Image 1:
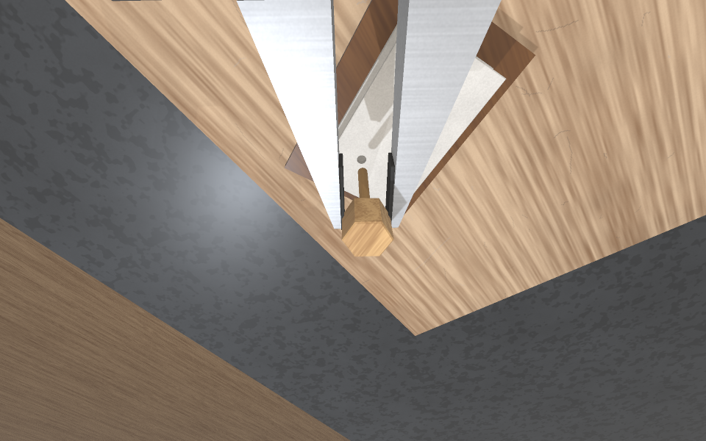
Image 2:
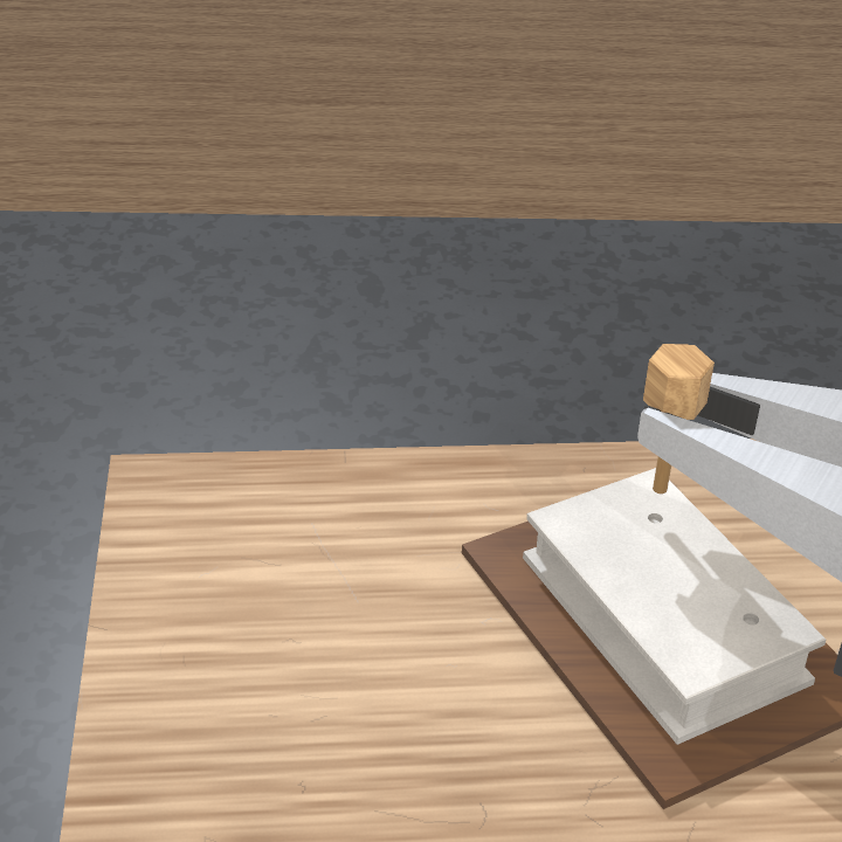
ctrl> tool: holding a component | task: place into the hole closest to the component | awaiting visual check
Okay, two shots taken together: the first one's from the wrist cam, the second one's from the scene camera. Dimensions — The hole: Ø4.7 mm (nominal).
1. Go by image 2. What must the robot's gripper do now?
It's lined up and straight, so push it straight in.
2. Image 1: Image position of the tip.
[362, 171]
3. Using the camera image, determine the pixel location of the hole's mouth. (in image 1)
[361, 159]
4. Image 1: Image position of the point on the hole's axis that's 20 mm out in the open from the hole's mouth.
[363, 180]
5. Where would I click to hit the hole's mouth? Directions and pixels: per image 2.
[655, 518]
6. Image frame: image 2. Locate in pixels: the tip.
[659, 489]
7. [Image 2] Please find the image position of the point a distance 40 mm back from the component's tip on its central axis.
[677, 386]
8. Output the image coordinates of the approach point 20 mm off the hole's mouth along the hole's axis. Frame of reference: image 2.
[663, 470]
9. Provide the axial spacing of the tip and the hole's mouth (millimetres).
12 mm
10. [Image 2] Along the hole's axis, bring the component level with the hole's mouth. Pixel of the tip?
[655, 518]
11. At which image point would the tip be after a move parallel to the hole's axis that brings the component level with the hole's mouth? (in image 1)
[361, 159]
